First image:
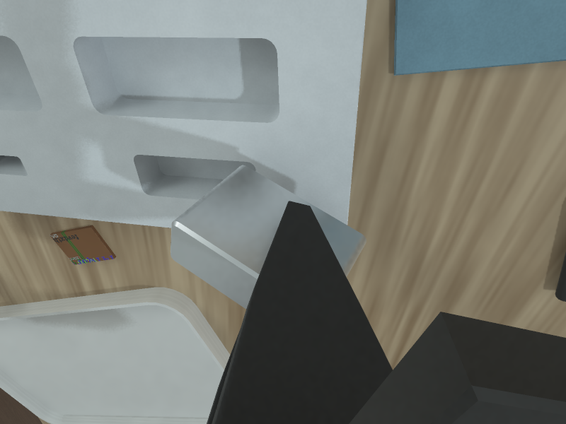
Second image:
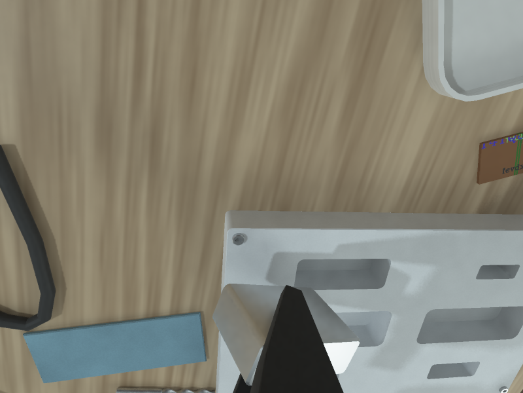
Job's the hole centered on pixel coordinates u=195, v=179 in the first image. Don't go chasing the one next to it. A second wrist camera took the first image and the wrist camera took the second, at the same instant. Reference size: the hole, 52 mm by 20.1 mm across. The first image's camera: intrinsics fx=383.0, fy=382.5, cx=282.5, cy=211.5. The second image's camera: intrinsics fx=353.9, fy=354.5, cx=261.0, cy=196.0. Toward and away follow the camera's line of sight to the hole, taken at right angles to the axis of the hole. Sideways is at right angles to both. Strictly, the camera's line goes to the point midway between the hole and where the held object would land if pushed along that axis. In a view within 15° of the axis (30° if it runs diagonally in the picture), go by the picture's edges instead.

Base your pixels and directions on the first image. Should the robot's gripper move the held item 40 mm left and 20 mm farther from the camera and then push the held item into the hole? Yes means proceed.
No. Swing the held item's rear end 16° right and 10° closer to the camera, pivoting on its leading end. Twist it 18° counterclockwise, as seen from its rear end. Then make that move, and push it straight in.
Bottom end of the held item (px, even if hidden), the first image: (296, 215)
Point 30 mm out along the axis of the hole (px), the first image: (164, 224)
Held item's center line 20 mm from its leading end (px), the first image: (266, 250)
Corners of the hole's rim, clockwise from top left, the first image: (131, 154), (255, 162), (258, 204), (143, 195)
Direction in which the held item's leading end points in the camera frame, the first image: [0.49, -0.55, 0.68]
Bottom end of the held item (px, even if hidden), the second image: (265, 301)
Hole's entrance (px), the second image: (342, 274)
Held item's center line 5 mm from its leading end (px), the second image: (270, 308)
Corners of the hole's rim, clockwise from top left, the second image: (298, 259), (392, 258), (383, 288), (293, 290)
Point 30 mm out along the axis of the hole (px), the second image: (365, 315)
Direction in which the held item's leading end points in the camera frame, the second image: [-0.45, -0.39, 0.80]
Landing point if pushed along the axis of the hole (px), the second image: (259, 276)
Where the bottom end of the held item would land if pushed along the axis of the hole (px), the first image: (303, 187)
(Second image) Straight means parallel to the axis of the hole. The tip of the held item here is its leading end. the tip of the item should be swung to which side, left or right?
right
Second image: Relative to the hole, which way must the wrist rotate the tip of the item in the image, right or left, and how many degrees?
Right, 17 degrees
